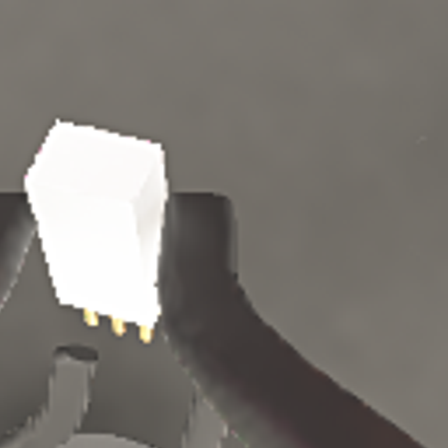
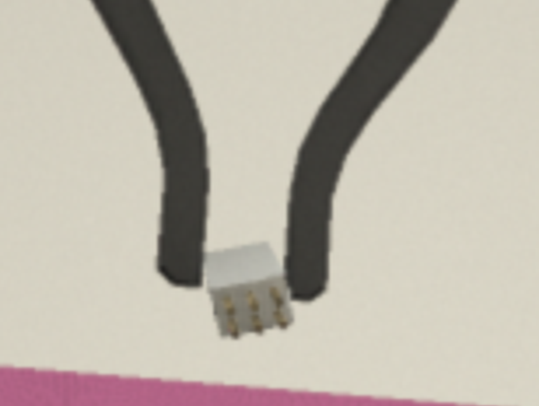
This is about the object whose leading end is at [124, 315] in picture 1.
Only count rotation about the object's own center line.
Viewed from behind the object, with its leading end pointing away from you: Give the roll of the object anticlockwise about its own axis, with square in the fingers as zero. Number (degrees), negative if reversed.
-18
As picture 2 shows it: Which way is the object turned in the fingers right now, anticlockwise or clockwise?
Anticlockwise
